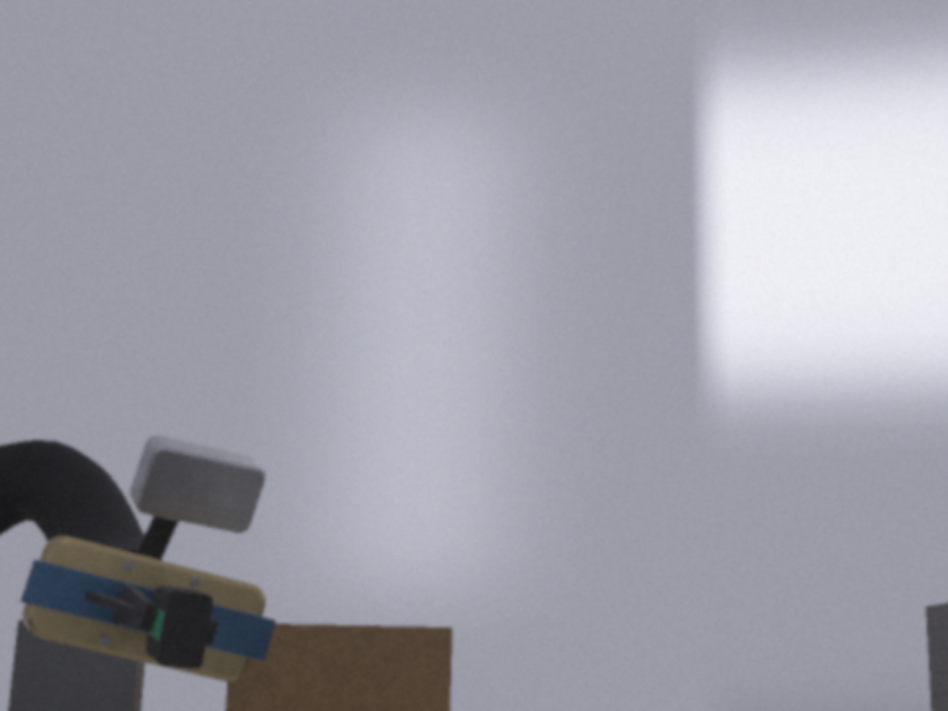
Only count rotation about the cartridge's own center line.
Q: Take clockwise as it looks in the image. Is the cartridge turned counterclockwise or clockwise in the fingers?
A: counterclockwise
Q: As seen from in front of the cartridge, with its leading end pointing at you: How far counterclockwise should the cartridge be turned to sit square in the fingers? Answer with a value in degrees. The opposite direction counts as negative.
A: -7
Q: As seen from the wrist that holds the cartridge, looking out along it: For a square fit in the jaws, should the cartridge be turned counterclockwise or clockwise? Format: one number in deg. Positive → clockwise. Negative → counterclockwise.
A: -7
